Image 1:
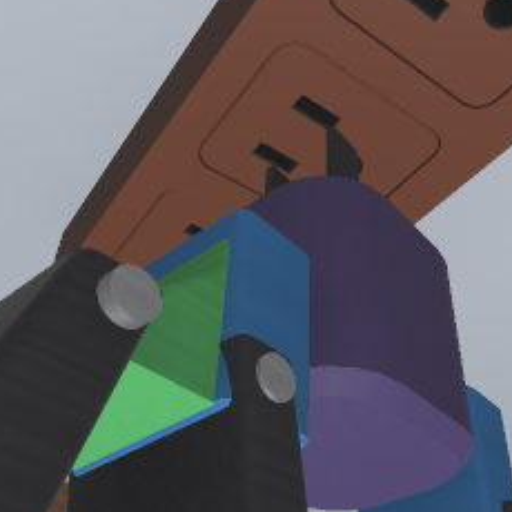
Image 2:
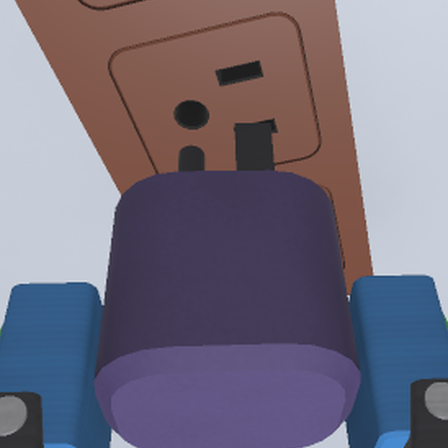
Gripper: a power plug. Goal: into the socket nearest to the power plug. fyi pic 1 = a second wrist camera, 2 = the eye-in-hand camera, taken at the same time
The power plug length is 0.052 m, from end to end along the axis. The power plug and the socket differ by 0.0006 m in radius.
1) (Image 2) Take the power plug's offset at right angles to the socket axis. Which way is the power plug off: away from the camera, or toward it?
away
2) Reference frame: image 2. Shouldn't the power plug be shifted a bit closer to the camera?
Yes
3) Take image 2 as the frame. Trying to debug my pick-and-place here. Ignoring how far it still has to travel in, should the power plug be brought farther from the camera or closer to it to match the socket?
Closer
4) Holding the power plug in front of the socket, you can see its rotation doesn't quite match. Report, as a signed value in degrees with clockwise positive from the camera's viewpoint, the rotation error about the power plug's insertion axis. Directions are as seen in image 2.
+14 degrees
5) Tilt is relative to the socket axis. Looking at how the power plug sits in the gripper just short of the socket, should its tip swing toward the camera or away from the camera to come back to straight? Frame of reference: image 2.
Its tip should swing 2° away from the camera.
